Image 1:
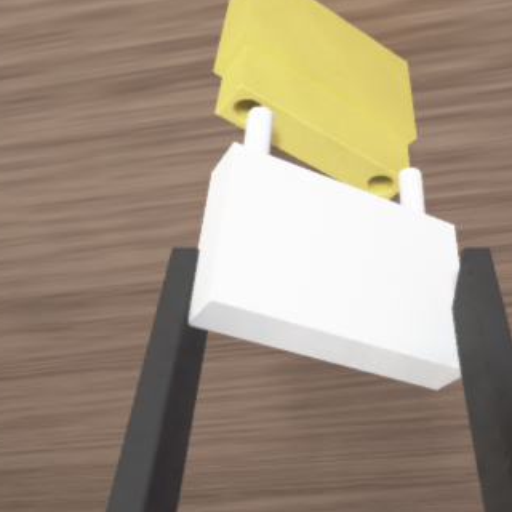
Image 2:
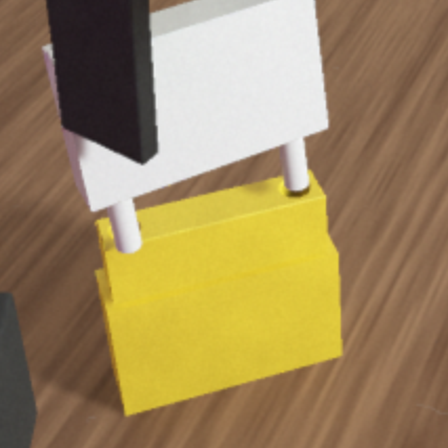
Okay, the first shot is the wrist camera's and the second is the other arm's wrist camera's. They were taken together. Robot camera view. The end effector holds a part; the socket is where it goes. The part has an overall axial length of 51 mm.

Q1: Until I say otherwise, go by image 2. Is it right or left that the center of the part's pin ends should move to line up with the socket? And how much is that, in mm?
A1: 0.7 mm left
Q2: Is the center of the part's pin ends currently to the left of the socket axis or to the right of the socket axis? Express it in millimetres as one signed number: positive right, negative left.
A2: 0.7
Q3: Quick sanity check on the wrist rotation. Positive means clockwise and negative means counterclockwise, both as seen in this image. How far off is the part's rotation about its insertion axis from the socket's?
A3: -8°
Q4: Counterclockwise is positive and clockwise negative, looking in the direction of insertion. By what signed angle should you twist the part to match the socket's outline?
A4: -8°
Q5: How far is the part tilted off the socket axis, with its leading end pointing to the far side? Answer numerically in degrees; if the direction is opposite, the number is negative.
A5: -4
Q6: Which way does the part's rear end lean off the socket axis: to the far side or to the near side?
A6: Far side
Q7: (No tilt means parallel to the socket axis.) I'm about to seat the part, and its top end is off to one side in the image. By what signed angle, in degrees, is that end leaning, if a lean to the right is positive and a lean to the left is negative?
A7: -3°
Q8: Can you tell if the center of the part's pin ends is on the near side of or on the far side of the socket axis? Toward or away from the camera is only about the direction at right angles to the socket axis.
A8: Near side
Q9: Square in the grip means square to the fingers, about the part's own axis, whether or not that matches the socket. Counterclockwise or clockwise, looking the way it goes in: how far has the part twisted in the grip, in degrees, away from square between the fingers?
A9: clockwise, 30 degrees
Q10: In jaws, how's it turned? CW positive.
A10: +30°
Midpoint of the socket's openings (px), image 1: [317, 150]
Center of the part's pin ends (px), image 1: [339, 145]
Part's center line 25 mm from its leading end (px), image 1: [337, 232]
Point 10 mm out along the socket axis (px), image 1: [316, 179]
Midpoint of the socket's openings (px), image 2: [211, 207]
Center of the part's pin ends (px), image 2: [214, 215]
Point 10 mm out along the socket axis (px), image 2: [207, 174]
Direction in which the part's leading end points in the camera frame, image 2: [0.11, 0.86, 0.50]
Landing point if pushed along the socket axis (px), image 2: [216, 228]
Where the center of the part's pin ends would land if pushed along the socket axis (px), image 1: [339, 134]
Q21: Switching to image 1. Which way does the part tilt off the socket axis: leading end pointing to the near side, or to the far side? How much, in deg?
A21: 5° to the near side
